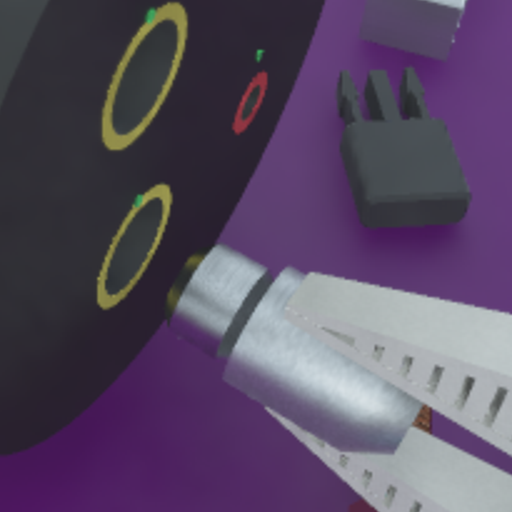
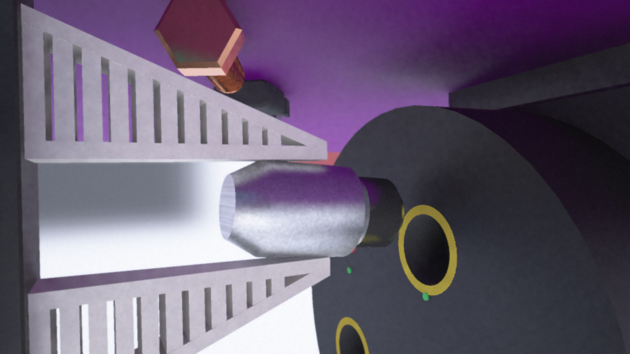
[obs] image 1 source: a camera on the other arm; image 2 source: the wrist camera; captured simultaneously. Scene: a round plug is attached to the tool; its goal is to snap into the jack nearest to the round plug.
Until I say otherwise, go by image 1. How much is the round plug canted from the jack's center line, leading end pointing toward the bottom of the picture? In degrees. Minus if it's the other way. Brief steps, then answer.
Leading end at (183,280)
30 mm back along its center line: (346,375)
If it were straight, that would be at (349,367)
The difference has a component of 9.2 px toward the bottom of the picture
At about 6.34 px/mm, that's 9.2 / 6.34 = 1.5 mm
Its tail end leans asin(1.5 / 30) = 3° that way, so its leading end points toward the top of the picture
Final answer: -3

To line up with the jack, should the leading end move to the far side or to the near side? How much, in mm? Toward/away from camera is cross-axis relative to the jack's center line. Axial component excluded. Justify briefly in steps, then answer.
Image 1: leading end at (183,280), jack at (134,246)
Image 2: leading end at (389,213), jack at (425,249)
Let g be the gap along the axis, d the offset away from image 1's camera, and s the offset downward in image 1
s ≈ 1.2 mm
In image 1 it looks 9.7 mm out along the axis: 0.96 g + 0.3 d = 9.7
In image 2 it looks -10.0 mm across the axis (down is positive): -0.92 d - 0.39 s = -10.0
Solving: g = 6.9 mm, d = 10.4 mm
Final answer: Near side, 10.4 mm

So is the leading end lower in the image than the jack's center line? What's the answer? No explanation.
Yes

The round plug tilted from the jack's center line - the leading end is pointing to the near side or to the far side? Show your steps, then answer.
If it were straight, the round plug would be seen about 75° from end-on
It's seen about 79° from end-on
Its tail end leans 79 - 75 = 4° to the far side, so its leading end points to the near side
Final answer: Near side
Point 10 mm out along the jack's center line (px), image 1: (188,274)
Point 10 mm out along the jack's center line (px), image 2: (391,253)
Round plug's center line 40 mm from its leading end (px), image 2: (235,207)
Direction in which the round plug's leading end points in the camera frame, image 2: [0.90, 0.06, 0.42]
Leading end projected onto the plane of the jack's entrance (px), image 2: (412,211)
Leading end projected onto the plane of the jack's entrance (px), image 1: (147,261)
